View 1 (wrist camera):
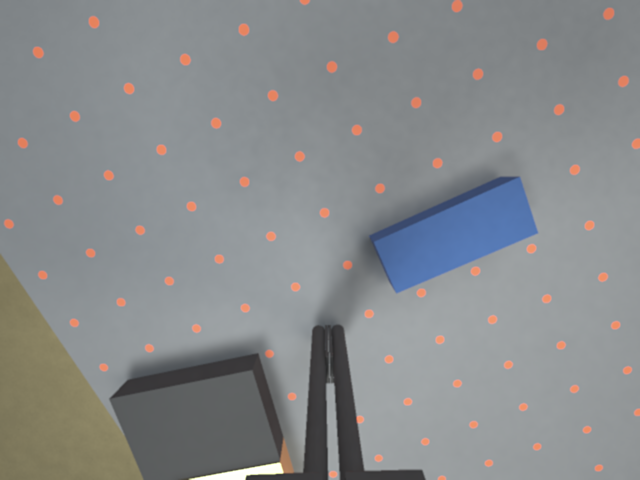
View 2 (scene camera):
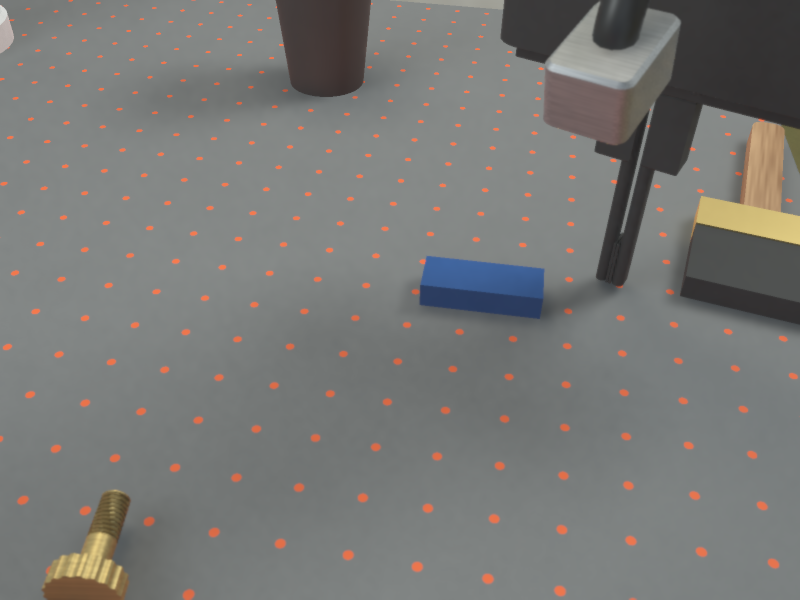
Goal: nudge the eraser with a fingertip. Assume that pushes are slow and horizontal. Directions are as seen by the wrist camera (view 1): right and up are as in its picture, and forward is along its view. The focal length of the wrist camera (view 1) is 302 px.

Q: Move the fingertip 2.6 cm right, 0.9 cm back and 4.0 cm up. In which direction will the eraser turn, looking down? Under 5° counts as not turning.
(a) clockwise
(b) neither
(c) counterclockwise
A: a
